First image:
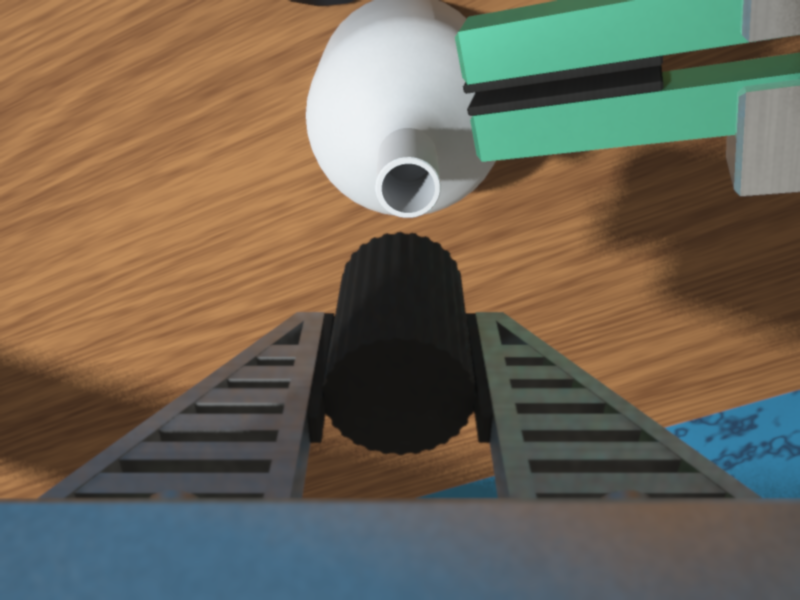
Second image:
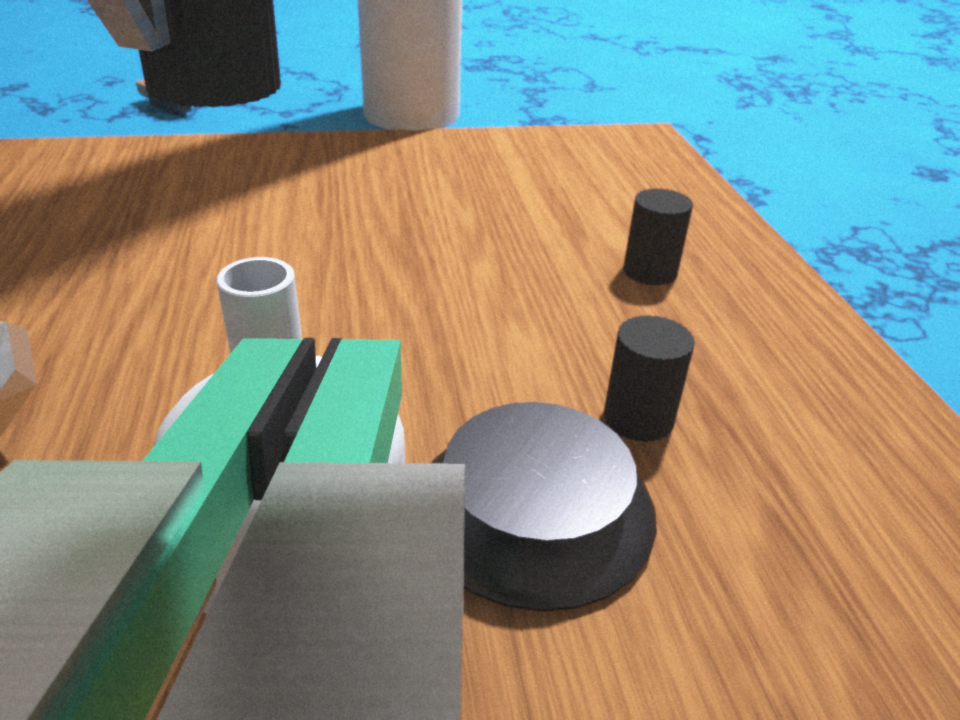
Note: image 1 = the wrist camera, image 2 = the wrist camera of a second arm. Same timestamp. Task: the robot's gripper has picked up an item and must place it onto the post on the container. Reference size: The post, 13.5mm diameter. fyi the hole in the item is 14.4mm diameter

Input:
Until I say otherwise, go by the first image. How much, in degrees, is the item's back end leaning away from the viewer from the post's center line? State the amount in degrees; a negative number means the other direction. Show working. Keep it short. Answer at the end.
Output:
Leading end at (401, 285)
20 mm back along its center line: (399, 360)
If it were straight, that would be at (401, 361)
The difference has a component of 1.5 px toward the viewer
At about 5.54 px/mm, that's 1.5 / 5.54 = 0.3 mm
Its back end leans asin(0.3 / 20) = 1° that way, so its leading end points away from the viewer
So: -1
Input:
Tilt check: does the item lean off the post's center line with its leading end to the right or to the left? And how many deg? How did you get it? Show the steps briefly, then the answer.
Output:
Leading end at (401, 285)
20 mm back along its center line: (399, 360)
If it were straight, that would be at (401, 361)
The difference has a component of 2.0 px to the left
At about 7.08 px/mm, that's 2.0 / 7.08 = 0.3 mm
Its back end leans asin(0.3 / 20) = 1° that way, so its leading end points to the right
So: 1° right
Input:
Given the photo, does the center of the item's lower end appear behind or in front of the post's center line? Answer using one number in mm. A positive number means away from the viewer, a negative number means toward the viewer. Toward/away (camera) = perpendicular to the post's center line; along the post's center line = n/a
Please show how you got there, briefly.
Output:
The first image: leading end at (401, 285), post at (408, 188)
The second image: leading end at (214, 85), post at (255, 275)
Let g be the gap along the axis, d the offset away from the first image's camera, and s the offset to the right in the first image
s ≈ -1.5 mm
In the first image it looks 15.9 mm out along the axis: 0.41 g + 0.91 d + 0.01 s = 15.9
In the second image it looks 29.8 mm out along the axis: 0.86 g + 0.25 d - 0.44 s = 29.8
Solving: g = 33.1 mm, d = 2.6 mm
So: 2.6
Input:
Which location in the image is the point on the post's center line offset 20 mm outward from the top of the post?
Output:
(409, 234)
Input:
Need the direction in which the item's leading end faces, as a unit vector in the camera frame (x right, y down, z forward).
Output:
[0.01, -0.54, 0.84]
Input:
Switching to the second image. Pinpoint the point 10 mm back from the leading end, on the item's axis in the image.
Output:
(205, 17)
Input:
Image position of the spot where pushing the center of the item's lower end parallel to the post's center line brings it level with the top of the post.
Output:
(245, 269)
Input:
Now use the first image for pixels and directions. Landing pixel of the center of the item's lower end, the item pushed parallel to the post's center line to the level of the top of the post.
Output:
(401, 200)
